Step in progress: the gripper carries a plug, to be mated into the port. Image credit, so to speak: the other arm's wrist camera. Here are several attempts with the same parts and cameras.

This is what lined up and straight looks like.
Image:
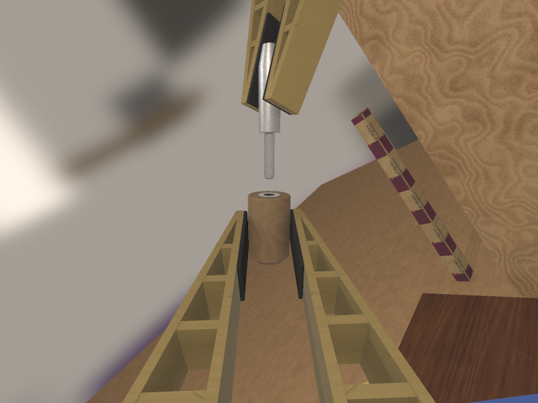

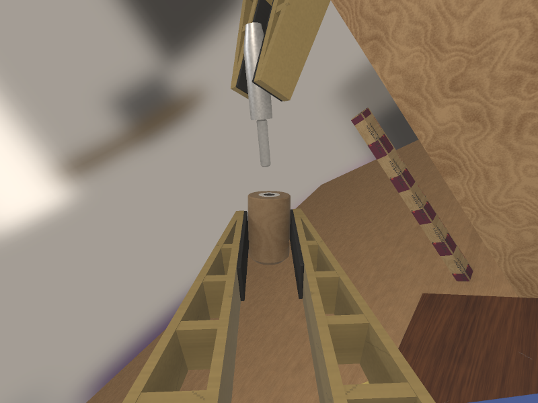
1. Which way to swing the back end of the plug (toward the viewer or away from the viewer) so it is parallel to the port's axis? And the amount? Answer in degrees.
away, 7.0 degrees
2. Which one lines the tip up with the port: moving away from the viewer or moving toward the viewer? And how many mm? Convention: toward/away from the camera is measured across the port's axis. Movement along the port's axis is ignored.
toward, 0.6 mm
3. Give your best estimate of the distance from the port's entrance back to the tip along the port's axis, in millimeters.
11.5 mm

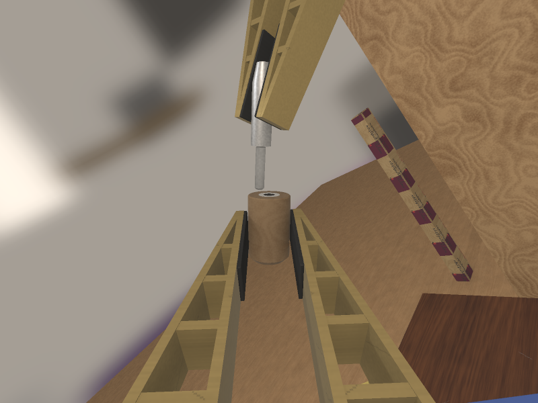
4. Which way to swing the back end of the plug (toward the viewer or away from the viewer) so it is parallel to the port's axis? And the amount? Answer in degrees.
away, 3.0 degrees
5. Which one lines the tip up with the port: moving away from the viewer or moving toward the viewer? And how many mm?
toward, 5.0 mm
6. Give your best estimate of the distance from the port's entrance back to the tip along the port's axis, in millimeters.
1.4 mm

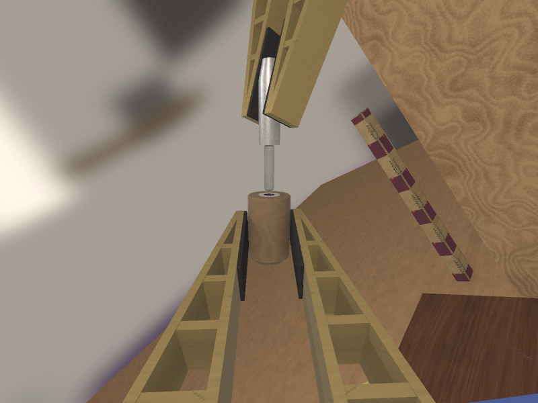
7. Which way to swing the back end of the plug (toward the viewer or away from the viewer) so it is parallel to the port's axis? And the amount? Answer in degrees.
away, 0.1 degrees
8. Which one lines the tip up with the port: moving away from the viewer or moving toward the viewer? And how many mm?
0.0 mm
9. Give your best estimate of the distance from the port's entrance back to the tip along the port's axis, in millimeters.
1.8 mm

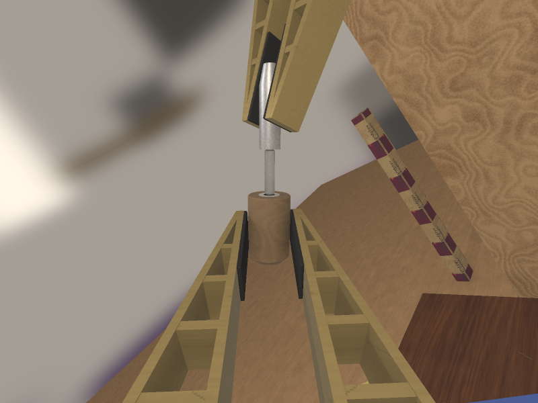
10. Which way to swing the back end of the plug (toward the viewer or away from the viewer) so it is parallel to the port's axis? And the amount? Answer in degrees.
toward, 0.1 degrees
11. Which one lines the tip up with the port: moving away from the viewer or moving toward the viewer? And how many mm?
away, 0.3 mm
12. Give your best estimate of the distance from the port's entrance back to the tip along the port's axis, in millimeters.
0.2 mm

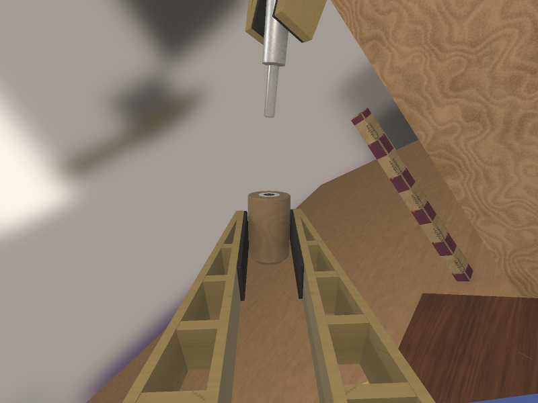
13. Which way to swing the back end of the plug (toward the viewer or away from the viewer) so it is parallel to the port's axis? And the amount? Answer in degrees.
away, 6.1 degrees
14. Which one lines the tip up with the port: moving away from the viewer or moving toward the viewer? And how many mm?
away, 1.2 mm
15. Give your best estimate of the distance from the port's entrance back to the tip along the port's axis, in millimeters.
29.8 mm

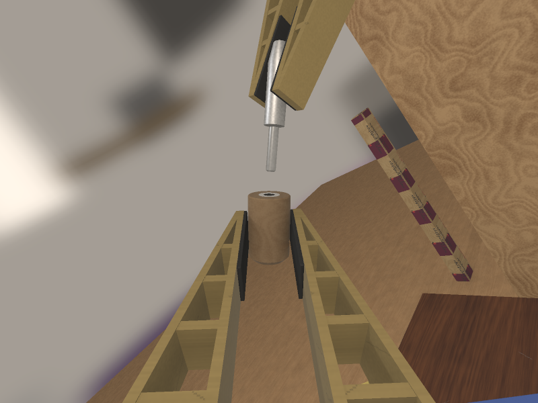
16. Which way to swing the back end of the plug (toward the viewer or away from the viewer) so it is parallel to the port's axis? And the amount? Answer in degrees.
toward, 5.2 degrees
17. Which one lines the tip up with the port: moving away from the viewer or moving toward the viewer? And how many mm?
toward, 1.0 mm
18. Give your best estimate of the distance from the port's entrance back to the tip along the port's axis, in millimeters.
9.3 mm
